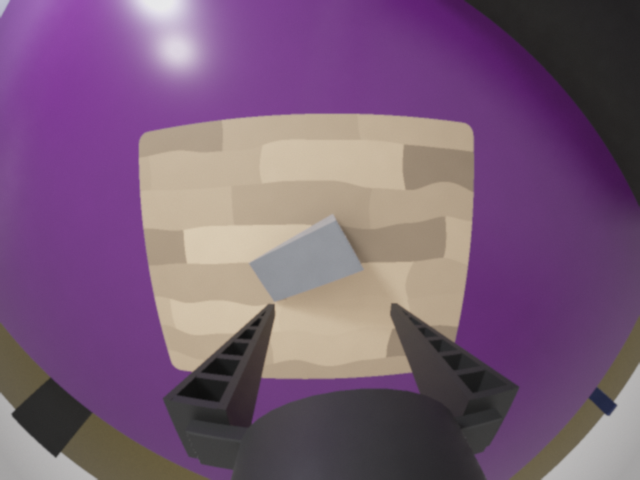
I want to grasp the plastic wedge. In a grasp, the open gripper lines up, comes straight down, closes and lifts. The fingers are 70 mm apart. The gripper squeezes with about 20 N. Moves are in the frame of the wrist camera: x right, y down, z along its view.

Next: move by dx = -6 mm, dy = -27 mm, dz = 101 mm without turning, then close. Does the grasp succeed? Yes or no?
No
